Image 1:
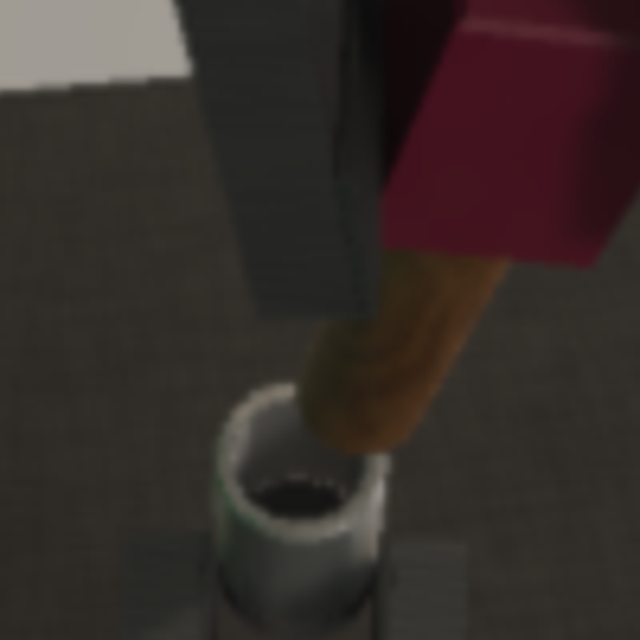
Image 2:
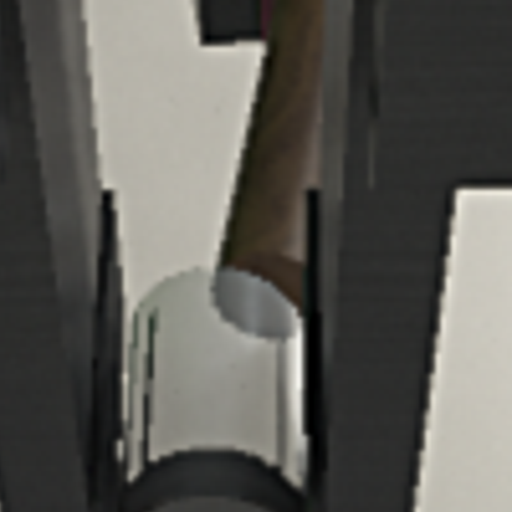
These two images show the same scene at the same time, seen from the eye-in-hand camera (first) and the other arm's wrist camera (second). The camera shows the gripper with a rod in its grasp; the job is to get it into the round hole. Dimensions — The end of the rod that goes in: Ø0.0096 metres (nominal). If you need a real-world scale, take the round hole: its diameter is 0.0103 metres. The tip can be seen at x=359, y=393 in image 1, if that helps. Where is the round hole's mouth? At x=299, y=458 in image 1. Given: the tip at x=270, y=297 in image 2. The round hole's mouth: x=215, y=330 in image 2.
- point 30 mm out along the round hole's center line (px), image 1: x=305, y=279
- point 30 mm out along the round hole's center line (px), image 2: x=220, y=107
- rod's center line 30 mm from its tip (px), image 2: x=313, y=69
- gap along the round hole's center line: 6.9 mm
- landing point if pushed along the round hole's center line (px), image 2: x=270, y=354
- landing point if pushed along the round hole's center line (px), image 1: x=356, y=431
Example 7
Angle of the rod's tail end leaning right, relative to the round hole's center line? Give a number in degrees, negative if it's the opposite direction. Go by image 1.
7.9
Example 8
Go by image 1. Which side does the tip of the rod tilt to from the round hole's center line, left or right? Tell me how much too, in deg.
left, 7.9°
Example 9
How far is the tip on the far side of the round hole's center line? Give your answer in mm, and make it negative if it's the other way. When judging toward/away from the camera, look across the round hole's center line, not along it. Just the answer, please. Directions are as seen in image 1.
2.5
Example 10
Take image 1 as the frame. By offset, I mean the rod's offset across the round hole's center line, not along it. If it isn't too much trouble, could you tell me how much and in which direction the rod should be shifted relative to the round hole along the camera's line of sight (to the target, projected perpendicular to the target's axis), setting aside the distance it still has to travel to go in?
2.5 mm toward the camera
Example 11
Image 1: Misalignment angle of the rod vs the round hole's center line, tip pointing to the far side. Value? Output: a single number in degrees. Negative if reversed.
3.8
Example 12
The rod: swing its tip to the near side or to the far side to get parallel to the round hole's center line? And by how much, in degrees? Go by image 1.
near side, 3.8°
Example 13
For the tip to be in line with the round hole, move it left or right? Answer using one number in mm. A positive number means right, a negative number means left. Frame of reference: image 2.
-4.2
